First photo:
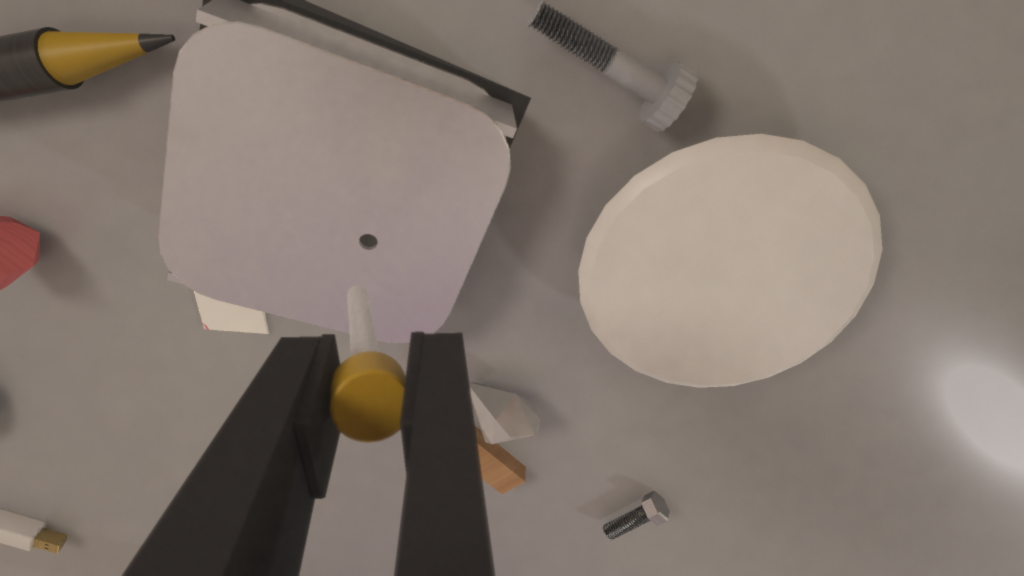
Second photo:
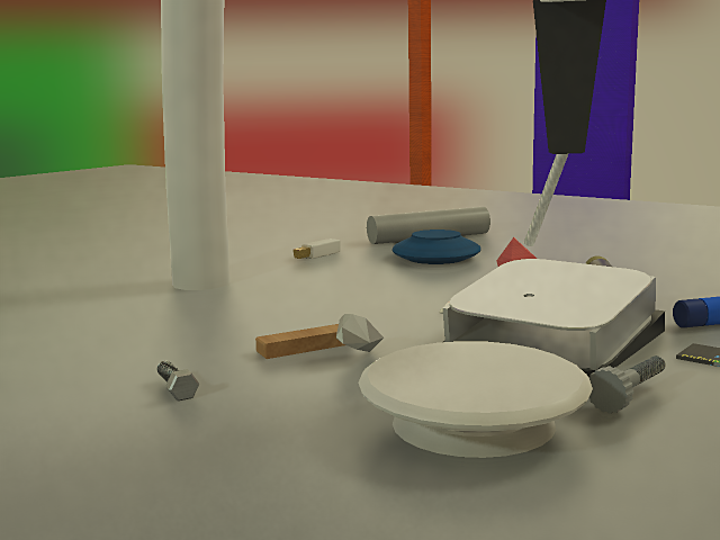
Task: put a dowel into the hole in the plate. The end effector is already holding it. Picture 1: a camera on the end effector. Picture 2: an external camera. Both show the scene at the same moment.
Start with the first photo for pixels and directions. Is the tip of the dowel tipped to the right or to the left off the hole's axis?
Left
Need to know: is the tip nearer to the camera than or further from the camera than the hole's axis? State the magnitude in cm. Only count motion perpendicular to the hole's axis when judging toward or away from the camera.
Nearer, 0.13 cm
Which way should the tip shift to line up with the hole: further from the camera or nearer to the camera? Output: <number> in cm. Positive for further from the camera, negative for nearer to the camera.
0.13
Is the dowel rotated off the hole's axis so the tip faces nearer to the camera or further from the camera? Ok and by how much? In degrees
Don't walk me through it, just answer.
Further, 23°
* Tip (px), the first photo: [357, 295]
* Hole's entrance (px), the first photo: [368, 241]
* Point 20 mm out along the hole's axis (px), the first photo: [359, 279]
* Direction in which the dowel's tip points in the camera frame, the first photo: [-0.27, -0.24, 0.93]
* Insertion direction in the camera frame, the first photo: [-0.07, -0.58, 0.81]
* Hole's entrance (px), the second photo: [528, 295]
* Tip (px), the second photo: [528, 243]
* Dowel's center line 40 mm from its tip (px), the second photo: [553, 176]
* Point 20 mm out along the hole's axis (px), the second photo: [527, 259]
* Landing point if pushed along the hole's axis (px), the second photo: [530, 296]
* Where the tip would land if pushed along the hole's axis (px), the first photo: [370, 238]
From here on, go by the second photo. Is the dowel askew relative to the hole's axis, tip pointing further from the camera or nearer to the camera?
Further
